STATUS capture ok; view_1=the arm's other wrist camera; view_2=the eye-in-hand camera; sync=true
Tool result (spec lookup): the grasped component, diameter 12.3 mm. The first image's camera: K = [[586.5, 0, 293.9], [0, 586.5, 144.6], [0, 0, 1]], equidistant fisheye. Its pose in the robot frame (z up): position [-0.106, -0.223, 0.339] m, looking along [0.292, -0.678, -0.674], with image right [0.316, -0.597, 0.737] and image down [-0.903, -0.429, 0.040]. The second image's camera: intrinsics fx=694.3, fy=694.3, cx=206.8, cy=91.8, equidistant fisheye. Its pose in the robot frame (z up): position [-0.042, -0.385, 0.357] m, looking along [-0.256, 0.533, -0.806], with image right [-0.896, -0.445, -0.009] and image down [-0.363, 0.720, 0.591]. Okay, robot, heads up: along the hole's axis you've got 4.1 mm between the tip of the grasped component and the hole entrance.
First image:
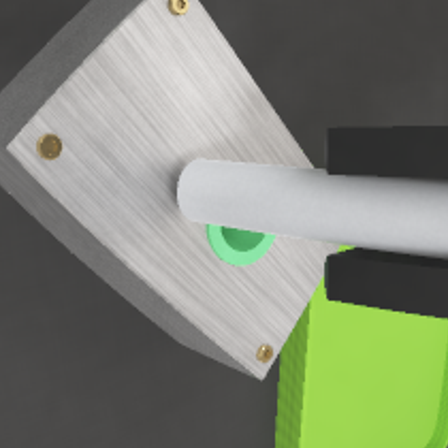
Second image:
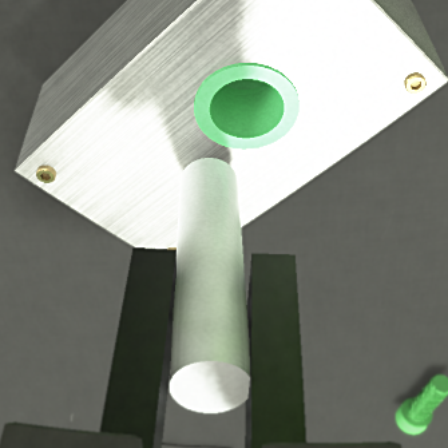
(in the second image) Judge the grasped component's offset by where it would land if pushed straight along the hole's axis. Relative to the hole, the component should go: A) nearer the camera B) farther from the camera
A
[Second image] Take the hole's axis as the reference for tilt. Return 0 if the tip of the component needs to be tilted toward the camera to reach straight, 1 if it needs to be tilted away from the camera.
0
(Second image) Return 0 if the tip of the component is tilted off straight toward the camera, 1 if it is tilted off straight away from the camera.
1
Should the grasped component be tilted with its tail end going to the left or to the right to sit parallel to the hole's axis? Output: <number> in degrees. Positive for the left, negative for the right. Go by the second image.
1
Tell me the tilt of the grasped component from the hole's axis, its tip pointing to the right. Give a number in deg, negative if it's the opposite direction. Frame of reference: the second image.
-1
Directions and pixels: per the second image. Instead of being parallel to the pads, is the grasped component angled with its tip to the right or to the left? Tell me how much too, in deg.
3° left
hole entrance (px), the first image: (246, 217)
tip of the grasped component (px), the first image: (198, 190)
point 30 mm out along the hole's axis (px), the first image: (355, 237)
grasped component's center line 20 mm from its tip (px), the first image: (284, 200)
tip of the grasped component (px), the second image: (208, 182)
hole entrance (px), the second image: (246, 109)
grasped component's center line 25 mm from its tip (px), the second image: (209, 255)
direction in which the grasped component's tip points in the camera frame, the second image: [0.00, -0.43, 0.90]
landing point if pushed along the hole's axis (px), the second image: (209, 169)
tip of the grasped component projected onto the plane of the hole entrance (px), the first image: (186, 188)
